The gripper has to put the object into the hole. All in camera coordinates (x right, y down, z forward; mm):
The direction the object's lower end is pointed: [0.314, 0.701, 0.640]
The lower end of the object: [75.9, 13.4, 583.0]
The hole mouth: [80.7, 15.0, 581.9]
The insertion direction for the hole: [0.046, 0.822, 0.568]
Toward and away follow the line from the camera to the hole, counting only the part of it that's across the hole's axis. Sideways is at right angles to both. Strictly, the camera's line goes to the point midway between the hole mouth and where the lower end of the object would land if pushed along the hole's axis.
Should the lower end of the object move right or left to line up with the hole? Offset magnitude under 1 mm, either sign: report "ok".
Right
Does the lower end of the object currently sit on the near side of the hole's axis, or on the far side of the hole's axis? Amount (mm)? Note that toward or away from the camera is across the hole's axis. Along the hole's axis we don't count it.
1.1 mm to the far side
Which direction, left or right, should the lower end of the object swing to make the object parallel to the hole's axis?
Left
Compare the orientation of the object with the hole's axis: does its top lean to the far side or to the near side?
Near side
